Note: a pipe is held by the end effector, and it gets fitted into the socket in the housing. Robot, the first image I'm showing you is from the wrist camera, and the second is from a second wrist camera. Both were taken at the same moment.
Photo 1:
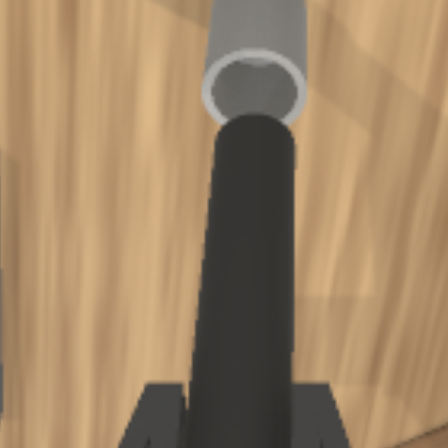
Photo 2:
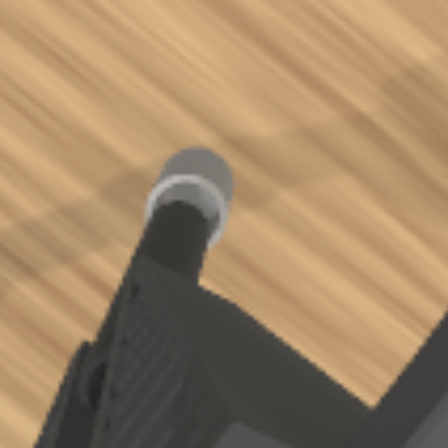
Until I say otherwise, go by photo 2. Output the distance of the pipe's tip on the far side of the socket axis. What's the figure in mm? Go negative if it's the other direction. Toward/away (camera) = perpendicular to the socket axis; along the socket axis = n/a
-0.6
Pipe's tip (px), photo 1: x=254, y=146
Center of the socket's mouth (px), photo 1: x=254, y=92
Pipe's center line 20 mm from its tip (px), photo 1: x=248, y=255
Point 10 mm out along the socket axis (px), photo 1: x=251, y=137
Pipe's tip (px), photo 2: x=178, y=231
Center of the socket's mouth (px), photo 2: x=186, y=214
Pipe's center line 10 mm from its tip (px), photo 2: x=171, y=250
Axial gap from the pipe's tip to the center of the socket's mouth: 12.5 mm
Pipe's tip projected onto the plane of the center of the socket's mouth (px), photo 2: x=185, y=210
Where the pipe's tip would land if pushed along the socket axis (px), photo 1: x=258, y=89
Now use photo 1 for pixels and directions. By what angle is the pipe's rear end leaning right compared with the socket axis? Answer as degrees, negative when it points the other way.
0
